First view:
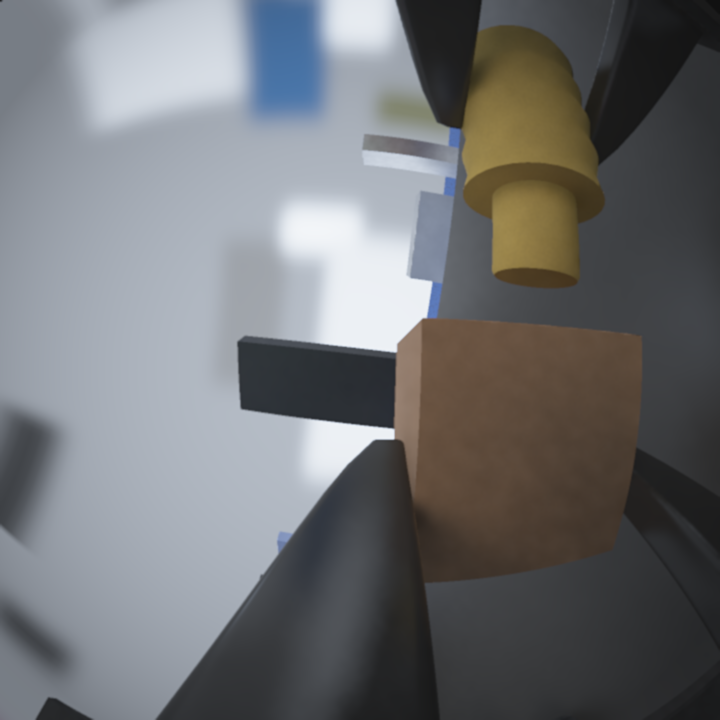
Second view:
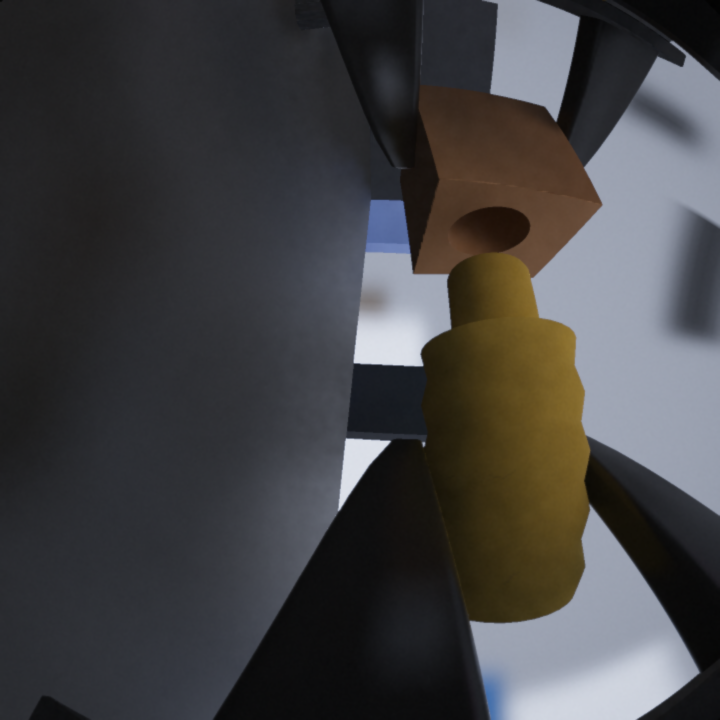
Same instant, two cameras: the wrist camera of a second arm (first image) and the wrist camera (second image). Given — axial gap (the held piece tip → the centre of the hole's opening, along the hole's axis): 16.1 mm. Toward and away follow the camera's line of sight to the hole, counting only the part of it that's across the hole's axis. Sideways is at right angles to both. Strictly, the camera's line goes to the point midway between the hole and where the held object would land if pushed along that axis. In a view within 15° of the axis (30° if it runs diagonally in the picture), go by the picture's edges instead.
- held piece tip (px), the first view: [535, 279]
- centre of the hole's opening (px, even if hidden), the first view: [525, 338]
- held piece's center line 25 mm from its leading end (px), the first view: [533, 195]
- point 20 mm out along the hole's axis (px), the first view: [521, 263]
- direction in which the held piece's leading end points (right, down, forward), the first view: [-0.09, 0.99, 0.11]
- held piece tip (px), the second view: [487, 277]
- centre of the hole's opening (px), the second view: [489, 233]
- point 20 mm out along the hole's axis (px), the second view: [502, 290]
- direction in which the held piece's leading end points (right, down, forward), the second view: [0.04, -0.95, 0.30]
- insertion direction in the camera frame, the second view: [-0.03, -0.98, 0.20]
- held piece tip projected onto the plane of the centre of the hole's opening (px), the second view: [477, 232]
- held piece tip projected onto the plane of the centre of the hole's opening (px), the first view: [539, 338]
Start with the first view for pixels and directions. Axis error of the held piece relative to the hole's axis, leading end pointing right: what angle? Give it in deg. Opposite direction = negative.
-6
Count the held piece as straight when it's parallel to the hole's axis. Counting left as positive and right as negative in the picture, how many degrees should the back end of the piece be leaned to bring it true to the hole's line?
6°
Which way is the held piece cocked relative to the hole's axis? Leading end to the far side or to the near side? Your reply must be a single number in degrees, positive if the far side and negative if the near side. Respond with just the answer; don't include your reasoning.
3
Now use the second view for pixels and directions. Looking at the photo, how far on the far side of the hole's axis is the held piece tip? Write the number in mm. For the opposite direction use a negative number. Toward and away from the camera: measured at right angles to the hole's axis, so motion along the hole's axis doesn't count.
-2.1
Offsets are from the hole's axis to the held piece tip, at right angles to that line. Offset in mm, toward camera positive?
2.1 mm
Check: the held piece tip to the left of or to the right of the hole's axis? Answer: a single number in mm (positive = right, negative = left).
-3.6
